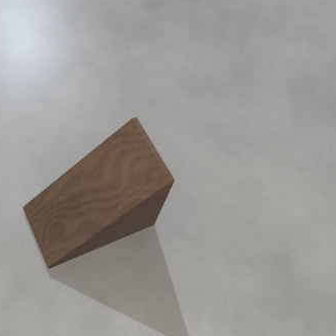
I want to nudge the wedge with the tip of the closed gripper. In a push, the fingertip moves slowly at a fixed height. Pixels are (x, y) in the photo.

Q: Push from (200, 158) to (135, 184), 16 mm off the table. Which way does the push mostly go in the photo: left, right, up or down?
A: left

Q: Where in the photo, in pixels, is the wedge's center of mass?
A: (105, 196)

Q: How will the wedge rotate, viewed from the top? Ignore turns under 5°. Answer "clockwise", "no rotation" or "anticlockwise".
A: no rotation
